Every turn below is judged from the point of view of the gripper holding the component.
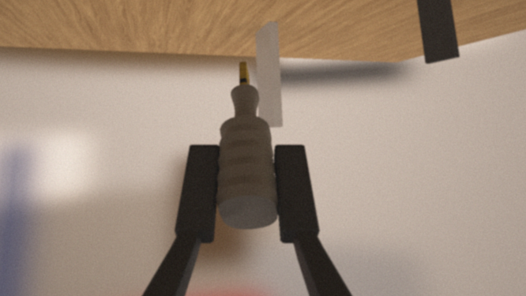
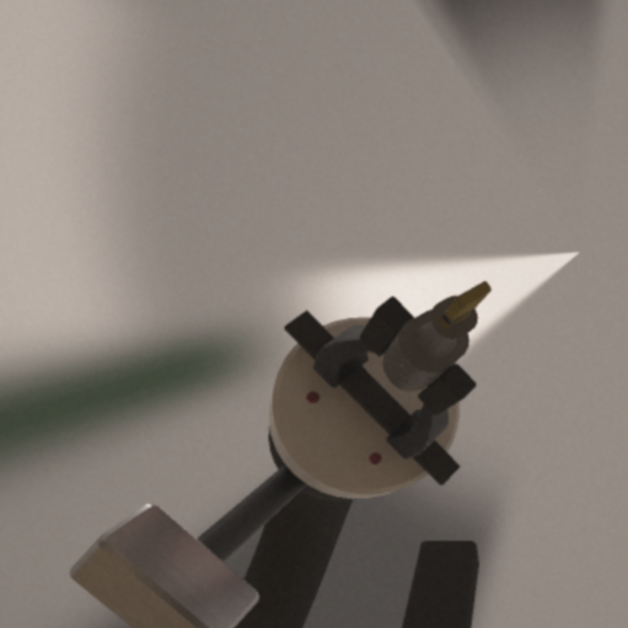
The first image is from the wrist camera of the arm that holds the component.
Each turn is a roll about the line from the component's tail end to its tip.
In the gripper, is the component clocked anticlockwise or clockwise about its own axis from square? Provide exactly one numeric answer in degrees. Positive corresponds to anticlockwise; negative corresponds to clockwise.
9.6

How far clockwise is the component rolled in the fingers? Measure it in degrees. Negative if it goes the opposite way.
-9.6
